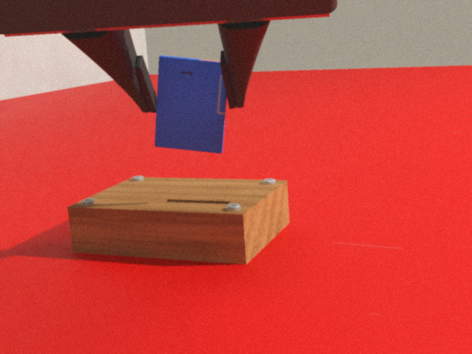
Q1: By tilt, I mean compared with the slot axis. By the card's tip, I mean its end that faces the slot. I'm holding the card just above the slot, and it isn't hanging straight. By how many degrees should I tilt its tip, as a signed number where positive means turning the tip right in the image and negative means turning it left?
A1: 8°
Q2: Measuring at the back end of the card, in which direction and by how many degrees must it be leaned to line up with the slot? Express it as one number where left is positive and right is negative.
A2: +8°
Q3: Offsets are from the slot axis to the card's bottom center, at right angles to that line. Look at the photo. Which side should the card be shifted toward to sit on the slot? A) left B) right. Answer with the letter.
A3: B
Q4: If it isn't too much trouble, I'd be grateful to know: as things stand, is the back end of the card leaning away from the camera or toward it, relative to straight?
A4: Toward
